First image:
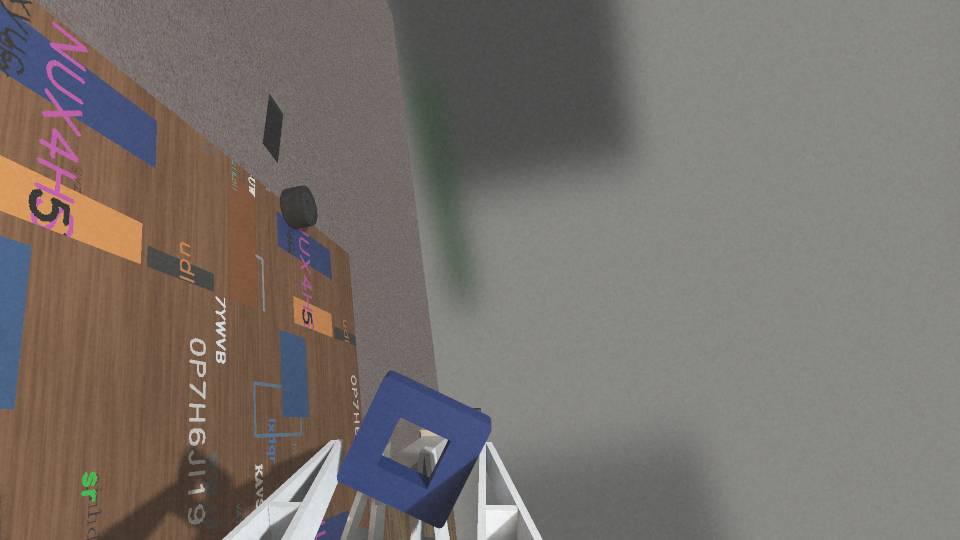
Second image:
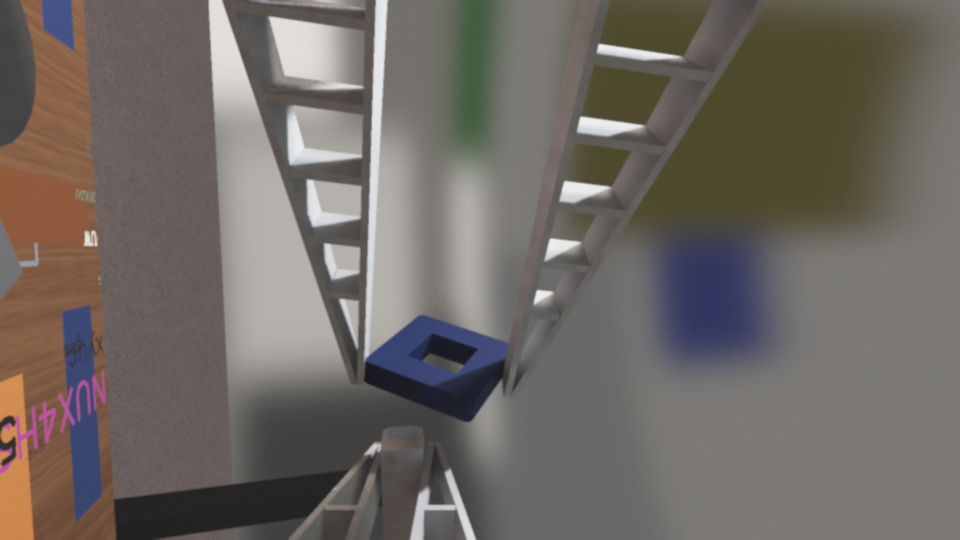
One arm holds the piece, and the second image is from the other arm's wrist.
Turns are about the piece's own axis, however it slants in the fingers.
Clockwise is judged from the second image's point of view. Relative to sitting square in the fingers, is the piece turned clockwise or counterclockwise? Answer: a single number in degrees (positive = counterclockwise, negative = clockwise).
-25
